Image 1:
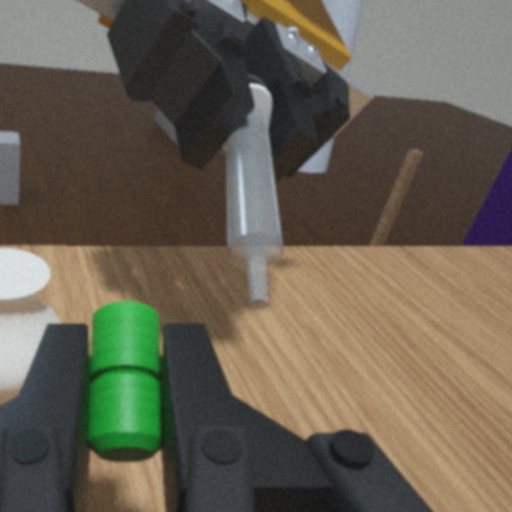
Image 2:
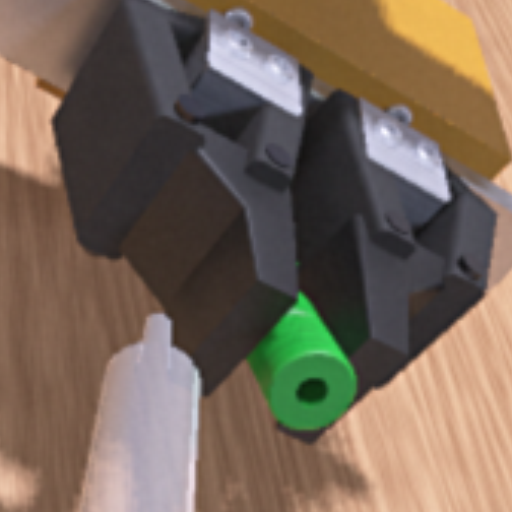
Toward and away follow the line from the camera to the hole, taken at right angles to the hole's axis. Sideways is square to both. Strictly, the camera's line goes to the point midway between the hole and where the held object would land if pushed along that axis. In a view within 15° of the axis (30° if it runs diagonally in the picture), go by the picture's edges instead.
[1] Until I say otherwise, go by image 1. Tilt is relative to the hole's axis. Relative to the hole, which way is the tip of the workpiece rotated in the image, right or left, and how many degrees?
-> Left, 6 degrees

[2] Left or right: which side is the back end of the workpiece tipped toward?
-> Right

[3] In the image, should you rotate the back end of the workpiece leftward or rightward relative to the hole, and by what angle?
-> Leftward, 6°

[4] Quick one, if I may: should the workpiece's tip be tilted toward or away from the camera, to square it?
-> Away

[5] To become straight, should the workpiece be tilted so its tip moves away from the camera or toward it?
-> It should be tilted so its tip moves away from the camera.

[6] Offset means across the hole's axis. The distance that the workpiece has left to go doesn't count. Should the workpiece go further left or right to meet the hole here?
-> left
